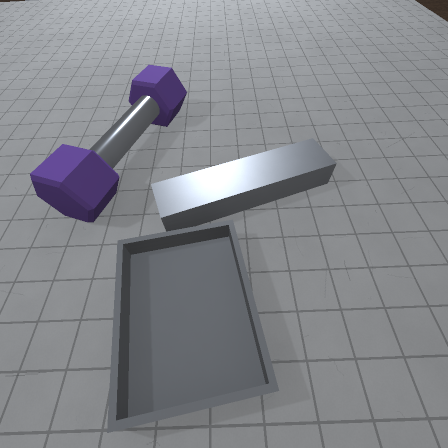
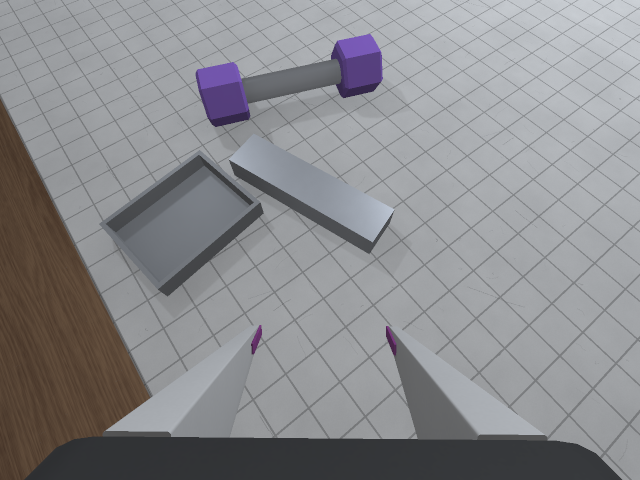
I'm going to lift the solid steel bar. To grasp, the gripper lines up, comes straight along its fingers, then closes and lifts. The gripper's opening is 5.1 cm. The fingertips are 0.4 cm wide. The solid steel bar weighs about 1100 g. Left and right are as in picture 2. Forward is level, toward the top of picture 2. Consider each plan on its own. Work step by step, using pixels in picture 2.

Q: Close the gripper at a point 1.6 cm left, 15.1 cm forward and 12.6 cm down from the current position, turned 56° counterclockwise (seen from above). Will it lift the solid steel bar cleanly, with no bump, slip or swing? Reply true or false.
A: Open fingertips: (288, 211) and (320, 173)
Their height above the table: 0.9 cm
Way in: clear.
The fingers overlap it by 2.0 cm from their tips.
Width at the pads: 3.6 cm
Once gripped, the pads press on it head-on.
Weight: about 1100 g
Center of mass: (308, 191)
The pads can hold that.
Answer: true

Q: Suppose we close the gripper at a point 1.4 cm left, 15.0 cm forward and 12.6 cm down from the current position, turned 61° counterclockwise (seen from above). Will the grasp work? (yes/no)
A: Open fingertips: (292, 213) and (321, 172)
Their height above the table: 1.0 cm
Way in: clear.
The fingers overlap it by 1.9 cm from their tips.
Width at the pads: 3.7 cm
Once gripped, the pads press on it about 5° from head-on.
Weight: about 1100 g
Center of mass: (308, 191)
The pads can hold that.
Answer: yes
